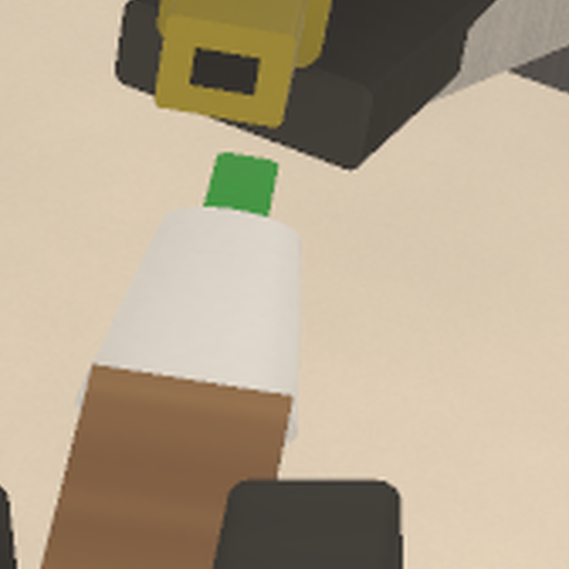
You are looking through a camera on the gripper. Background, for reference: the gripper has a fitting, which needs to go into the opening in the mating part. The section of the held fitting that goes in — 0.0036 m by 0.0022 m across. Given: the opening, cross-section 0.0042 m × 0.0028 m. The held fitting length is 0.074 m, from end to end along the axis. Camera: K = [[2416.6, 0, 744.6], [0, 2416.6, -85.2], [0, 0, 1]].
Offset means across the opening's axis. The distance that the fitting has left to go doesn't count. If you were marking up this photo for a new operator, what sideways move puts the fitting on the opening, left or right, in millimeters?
Left, 2.8 mm
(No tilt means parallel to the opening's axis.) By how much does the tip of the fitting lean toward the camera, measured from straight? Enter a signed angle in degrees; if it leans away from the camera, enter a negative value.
-5°
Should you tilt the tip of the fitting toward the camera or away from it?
toward
